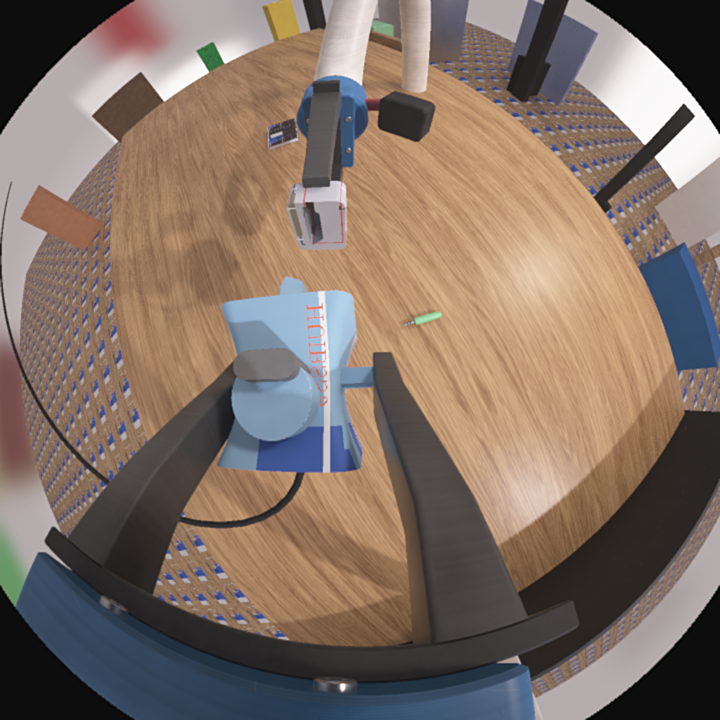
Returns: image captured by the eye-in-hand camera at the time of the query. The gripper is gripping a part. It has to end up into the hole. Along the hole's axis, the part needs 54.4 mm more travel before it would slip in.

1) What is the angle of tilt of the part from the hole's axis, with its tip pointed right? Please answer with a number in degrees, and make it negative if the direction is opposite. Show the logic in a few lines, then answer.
Tip at (300, 291)
50 mm back along its center line: (299, 411)
If it were straight, that would be at (295, 411)
The difference has a component of 4.4 px right
At about 2.55 px/mm, that's 4.4 / 2.55 = 1.7 mm
Its back end leans asin(1.7 / 50) = 2° that way, so its tip points left
Answer: -2
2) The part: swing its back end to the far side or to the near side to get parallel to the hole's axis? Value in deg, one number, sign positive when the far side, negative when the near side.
3
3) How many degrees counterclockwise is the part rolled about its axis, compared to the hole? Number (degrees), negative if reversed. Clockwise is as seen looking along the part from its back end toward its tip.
3
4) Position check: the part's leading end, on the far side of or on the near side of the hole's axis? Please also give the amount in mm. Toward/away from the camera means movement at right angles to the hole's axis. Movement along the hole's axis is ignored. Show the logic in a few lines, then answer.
Tip at (300, 291), hole at (313, 227)
Gap along the axis ≈ 54.4 mm
Pushed straight in, it lands at (310, 200)
Its miss has a component of 26.7 px to the near side
Scale that way ≈ 1.12 px/mm
Offset = 26.7 / 1.12 = 23.8 mm
Answer: Near side, 23.8 mm
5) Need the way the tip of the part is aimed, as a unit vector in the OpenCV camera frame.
[-0.05, -0.98, 0.21]
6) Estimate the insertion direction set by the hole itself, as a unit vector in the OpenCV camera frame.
[0.00, -0.99, 0.17]
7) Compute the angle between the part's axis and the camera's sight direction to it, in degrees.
63°
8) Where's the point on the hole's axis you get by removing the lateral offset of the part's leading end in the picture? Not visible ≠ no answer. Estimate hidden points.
(307, 311)
